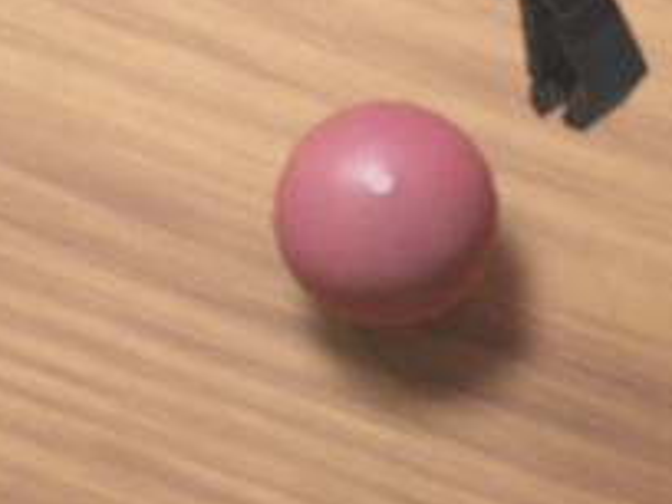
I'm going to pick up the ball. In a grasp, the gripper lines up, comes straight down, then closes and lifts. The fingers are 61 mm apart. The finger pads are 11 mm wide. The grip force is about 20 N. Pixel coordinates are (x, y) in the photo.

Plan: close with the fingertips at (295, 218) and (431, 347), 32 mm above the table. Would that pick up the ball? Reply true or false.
false
